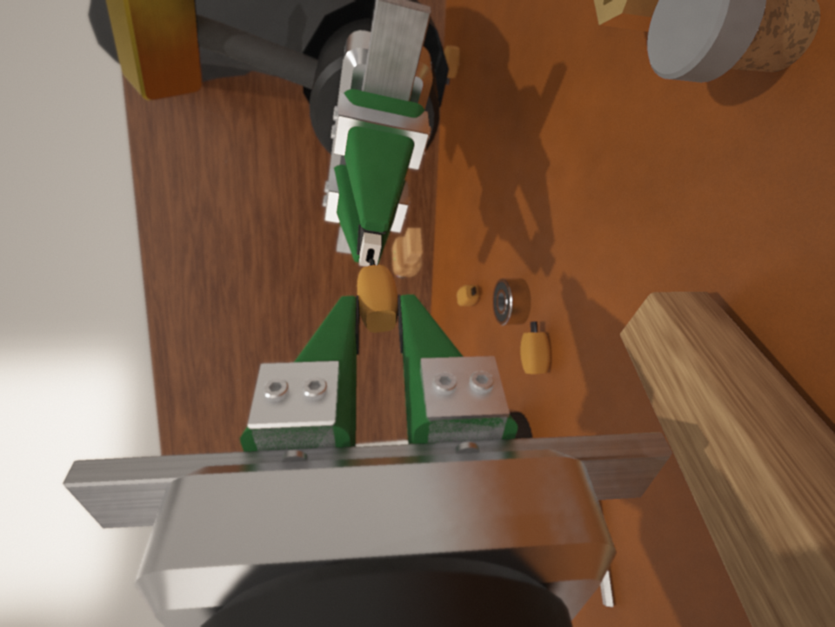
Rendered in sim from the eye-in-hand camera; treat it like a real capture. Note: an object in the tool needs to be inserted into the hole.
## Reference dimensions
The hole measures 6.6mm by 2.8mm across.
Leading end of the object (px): (372, 265)
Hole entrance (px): (370, 255)
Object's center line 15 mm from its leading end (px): (377, 296)
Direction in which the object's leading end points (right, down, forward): [-0.17, -0.73, 0.66]
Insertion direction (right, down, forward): [-0.08, -0.67, 0.74]
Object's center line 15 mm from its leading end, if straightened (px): (372, 293)
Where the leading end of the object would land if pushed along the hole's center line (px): (371, 247)
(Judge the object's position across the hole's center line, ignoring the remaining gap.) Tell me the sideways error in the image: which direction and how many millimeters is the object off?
Right, 1 mm
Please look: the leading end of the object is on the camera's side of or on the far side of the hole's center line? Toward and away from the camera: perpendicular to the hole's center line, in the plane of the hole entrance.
Camera's side
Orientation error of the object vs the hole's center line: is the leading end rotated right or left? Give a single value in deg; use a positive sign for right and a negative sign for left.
-6
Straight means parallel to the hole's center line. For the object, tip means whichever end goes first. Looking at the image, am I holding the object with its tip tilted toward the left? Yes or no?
Yes
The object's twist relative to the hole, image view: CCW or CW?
CCW
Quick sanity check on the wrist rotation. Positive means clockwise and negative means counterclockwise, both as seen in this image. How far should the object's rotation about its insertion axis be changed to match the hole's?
11°
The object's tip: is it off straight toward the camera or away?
Toward, by 5°.
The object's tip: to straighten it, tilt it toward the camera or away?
Away, by 5°.
